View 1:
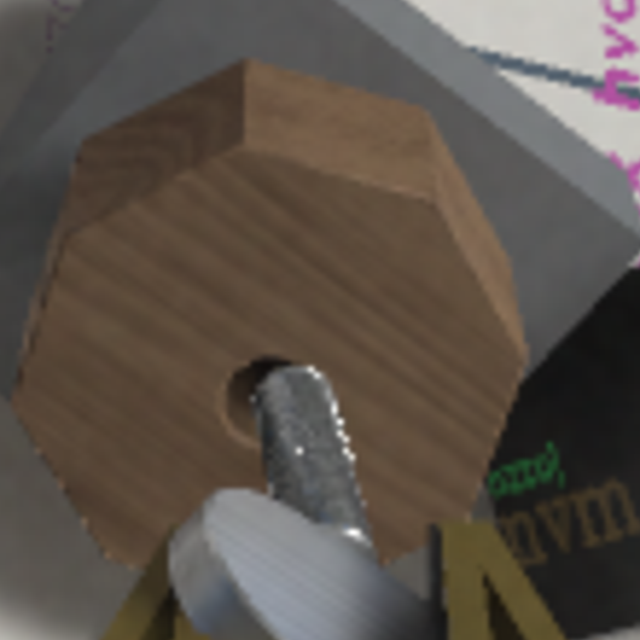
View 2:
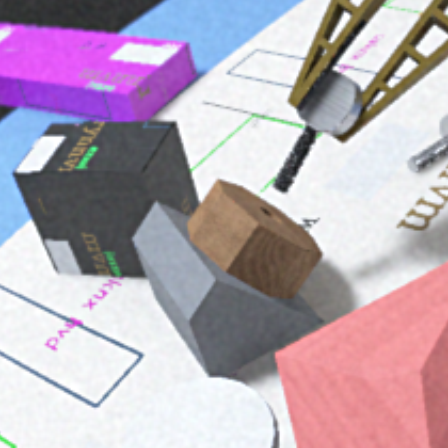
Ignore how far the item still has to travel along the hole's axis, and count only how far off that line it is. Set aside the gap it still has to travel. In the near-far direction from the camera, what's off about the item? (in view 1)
It's too near the camera.

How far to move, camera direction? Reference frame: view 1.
4.8 mm away from the camera.

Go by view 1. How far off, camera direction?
4.8 mm too close to the camera.

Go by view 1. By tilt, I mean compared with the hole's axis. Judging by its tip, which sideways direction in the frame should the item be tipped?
Right

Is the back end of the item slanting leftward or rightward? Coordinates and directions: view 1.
It slants rightward.

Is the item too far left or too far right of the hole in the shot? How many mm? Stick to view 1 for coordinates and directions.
Right, 1.6 mm

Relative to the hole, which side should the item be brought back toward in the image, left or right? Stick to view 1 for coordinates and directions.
Left

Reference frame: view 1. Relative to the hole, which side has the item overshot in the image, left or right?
Right
